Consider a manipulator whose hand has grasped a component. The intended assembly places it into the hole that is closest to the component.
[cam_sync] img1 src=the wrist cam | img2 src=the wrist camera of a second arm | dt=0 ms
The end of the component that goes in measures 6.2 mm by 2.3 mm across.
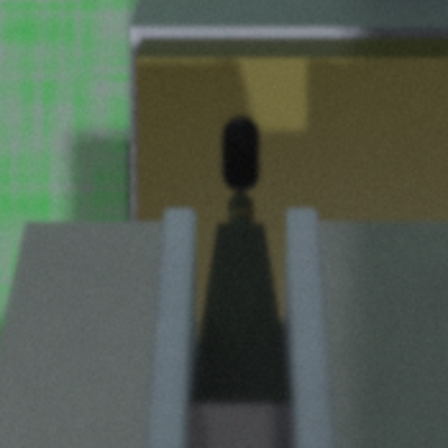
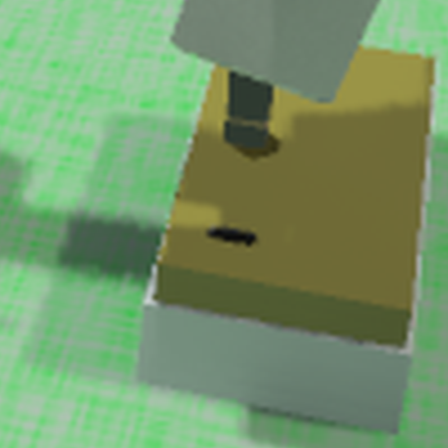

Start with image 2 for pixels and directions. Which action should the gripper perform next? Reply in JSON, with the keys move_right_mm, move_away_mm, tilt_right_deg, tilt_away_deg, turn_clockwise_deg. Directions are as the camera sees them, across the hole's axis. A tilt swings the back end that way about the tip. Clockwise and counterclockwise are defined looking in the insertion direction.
{"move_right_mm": 0.0, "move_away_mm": 0.0, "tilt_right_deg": 0, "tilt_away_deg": 0, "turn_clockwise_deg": 0}

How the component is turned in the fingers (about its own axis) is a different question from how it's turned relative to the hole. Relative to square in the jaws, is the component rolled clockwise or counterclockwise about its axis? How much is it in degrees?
0.0 degrees
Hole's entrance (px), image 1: (240, 154)
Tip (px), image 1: (240, 226)
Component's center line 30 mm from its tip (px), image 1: (240, 423)
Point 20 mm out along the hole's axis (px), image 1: (240, 245)
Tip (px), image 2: (244, 142)
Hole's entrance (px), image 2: (232, 235)
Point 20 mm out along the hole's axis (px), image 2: (247, 120)
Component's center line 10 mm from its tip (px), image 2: (252, 82)
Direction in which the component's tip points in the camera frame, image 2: [-0.01, 0.88, 0.48]
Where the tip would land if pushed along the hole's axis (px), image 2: (232, 235)
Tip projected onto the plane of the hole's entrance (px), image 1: (240, 154)
